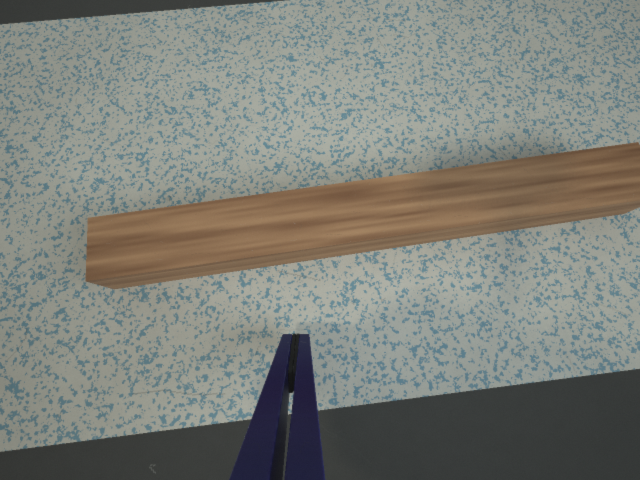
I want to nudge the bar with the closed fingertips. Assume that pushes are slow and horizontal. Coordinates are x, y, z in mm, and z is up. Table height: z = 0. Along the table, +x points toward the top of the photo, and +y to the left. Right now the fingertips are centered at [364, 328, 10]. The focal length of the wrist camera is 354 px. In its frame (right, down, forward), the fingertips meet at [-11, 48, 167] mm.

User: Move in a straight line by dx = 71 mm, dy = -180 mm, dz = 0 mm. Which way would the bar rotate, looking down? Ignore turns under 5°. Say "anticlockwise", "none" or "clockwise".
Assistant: none
